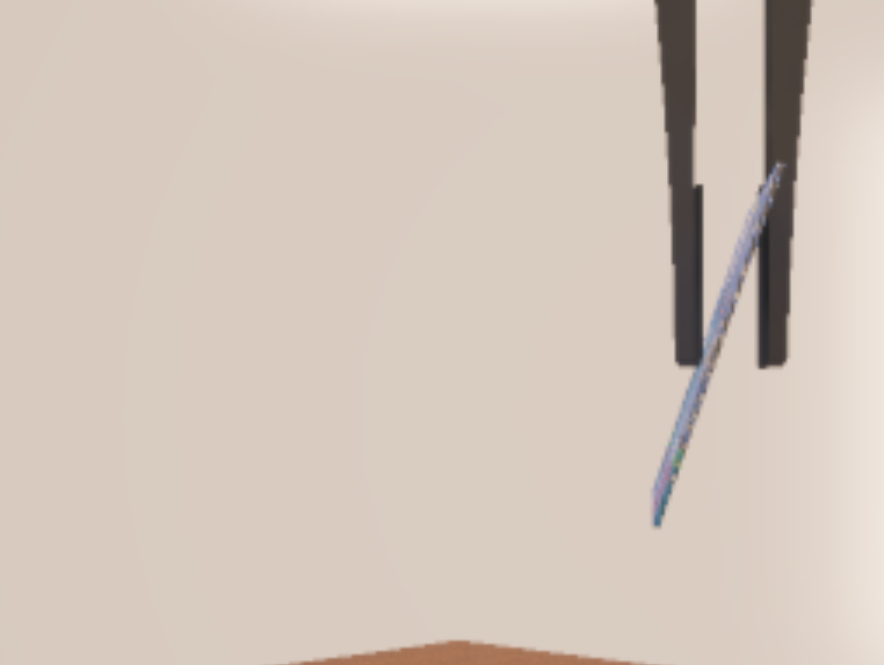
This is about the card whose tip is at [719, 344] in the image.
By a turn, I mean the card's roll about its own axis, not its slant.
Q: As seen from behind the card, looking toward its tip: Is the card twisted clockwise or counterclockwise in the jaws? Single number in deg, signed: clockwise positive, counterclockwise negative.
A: -19
